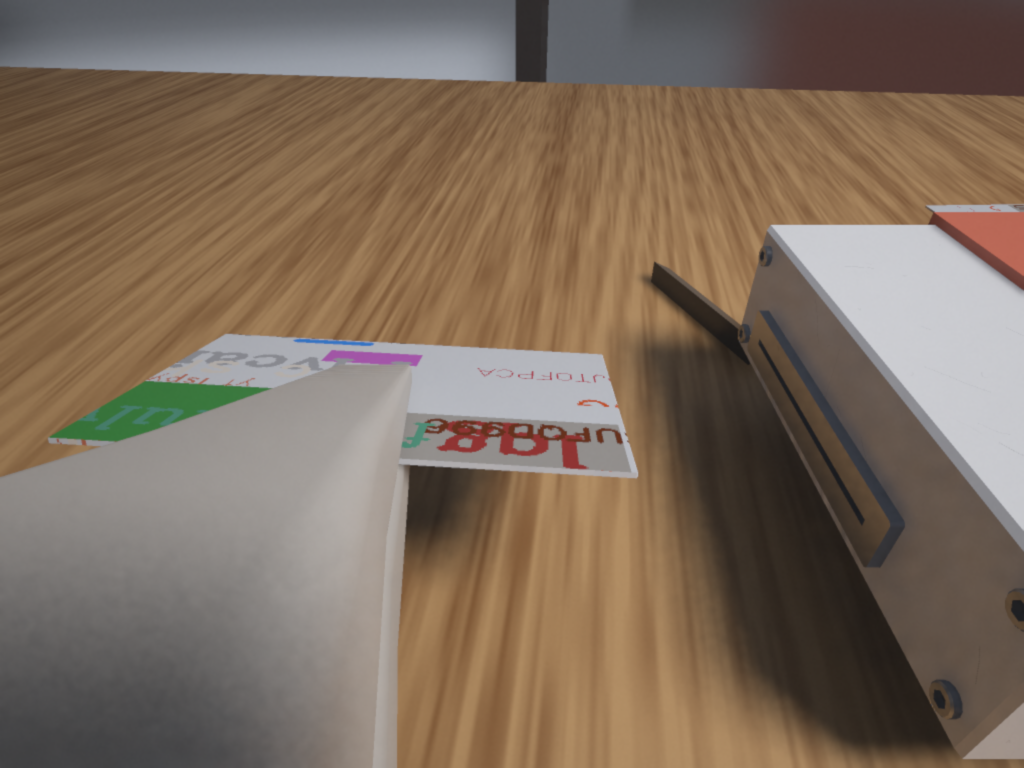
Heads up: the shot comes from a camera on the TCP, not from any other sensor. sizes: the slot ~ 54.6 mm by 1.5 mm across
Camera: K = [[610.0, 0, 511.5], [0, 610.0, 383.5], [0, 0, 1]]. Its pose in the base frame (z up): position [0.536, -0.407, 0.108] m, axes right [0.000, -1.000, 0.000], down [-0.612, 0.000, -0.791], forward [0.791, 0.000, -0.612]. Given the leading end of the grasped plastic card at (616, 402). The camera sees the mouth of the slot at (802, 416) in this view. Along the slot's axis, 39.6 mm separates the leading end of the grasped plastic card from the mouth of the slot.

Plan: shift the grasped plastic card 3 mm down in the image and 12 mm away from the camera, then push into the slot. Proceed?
No. Swing the grasped plastic card's tail end 3° down in the image, pivoting on its tip. Turn it 17° clockwise, as seen from its tail end. Then make that move, and push it straight in.
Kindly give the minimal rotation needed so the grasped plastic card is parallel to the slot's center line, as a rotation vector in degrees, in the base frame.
[-2, 0, 3]
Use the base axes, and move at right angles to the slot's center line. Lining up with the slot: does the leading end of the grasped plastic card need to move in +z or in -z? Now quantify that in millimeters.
9 mm -z
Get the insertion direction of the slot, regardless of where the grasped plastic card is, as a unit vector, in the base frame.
[0.00, -1.00, 0.00]
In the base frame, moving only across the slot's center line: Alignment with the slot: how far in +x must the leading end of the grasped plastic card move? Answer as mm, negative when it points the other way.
7
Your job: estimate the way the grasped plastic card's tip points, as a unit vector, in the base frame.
[-0.05, -1.00, -0.03]
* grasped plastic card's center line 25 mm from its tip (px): (480, 394)
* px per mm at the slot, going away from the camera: 2.3
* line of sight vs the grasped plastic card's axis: 82°
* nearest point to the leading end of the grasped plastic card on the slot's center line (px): (606, 416)
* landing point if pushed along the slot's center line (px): (831, 402)
